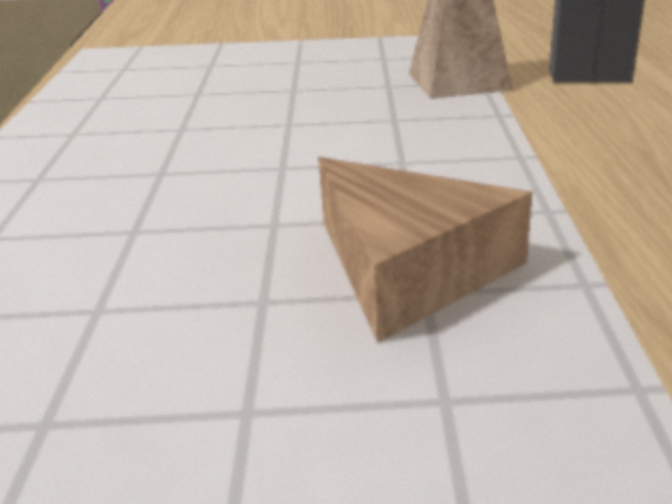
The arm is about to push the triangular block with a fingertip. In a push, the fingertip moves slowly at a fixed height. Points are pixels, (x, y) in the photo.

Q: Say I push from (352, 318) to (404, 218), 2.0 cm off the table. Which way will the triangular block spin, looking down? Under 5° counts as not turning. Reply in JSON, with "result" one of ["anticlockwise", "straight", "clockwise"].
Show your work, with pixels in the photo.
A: In the photo, it goes mostly up.
The center of mass is at (407, 236). Projected to the push's height, it's at (406, 215).
The push's line passes through the center of mass.
Pushing up, through the center of mass, slides it with almost no turn.
Answer: {"result": "straight"}
